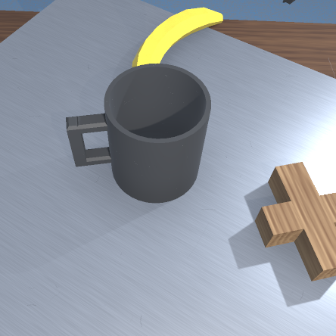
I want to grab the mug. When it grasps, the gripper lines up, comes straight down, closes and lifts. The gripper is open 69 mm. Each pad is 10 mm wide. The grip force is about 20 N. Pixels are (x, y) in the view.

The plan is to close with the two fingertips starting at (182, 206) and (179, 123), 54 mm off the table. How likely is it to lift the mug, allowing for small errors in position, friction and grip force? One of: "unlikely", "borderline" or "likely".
likely
